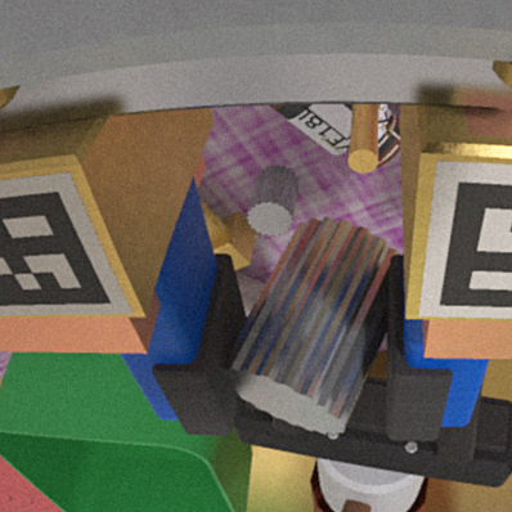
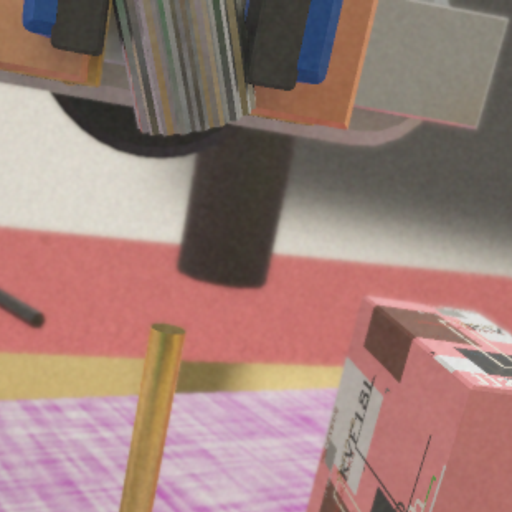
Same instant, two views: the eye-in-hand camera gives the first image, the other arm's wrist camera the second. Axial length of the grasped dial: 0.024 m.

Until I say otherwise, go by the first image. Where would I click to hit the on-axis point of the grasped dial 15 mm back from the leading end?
(307, 346)

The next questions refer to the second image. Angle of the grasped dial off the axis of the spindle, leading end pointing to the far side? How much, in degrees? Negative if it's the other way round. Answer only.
+12.9

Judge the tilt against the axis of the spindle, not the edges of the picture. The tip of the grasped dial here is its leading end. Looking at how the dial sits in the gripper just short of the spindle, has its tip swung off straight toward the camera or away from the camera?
Its tip has swung 12.9° away from the camera.

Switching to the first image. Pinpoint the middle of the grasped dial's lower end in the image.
(351, 258)

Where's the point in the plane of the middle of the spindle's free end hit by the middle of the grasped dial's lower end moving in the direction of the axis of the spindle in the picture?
(358, 136)

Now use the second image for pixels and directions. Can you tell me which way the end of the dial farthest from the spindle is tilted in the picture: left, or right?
Left

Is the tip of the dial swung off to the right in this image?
Yes.

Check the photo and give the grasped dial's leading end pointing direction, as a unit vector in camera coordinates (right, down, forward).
[0.19, 0.83, 0.53]

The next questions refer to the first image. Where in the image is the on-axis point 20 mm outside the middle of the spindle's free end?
(359, 232)

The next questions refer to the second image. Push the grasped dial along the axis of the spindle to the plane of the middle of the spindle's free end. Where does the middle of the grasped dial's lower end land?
(161, 317)

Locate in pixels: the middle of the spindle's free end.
(168, 328)

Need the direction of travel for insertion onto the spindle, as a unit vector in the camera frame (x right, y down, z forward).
[-0.17, 0.92, 0.36]

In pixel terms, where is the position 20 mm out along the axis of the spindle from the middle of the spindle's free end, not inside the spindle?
(191, 200)

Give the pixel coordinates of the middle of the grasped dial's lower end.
(196, 115)

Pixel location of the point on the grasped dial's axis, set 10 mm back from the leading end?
(185, 45)

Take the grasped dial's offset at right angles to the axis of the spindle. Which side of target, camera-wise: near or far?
Far.

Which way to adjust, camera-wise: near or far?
Near.

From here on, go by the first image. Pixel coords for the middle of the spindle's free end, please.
(362, 161)
